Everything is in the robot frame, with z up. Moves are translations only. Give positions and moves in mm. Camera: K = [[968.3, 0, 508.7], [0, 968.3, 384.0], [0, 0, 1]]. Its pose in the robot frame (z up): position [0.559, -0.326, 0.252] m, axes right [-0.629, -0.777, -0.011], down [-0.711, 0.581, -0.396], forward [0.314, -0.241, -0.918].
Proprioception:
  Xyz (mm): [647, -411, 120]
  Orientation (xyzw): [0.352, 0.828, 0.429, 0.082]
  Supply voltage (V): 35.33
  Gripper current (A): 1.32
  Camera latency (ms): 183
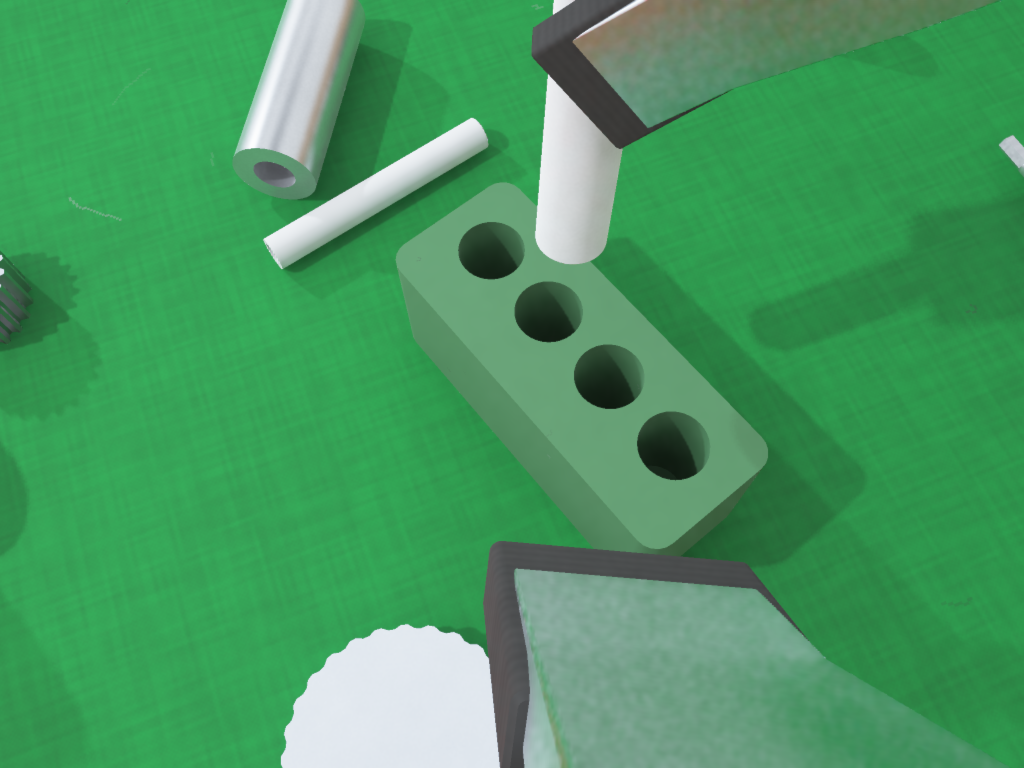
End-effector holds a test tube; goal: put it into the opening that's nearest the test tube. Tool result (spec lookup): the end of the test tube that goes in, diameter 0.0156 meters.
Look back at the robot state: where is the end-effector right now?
[647, -411, 120]
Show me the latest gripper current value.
1.32 A
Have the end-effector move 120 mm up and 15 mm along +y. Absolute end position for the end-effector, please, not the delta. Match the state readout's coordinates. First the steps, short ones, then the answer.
Now at [647, -411, 120]
Move by [0, 15, 120]
x: 647 + 0 = 647
y: -411 + 15 = -396
z: 120 + 120 = 240
Answer: [647, -396, 240]
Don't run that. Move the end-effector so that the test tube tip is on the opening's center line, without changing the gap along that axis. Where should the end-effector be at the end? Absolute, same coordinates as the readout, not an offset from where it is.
[648, -407, 120]
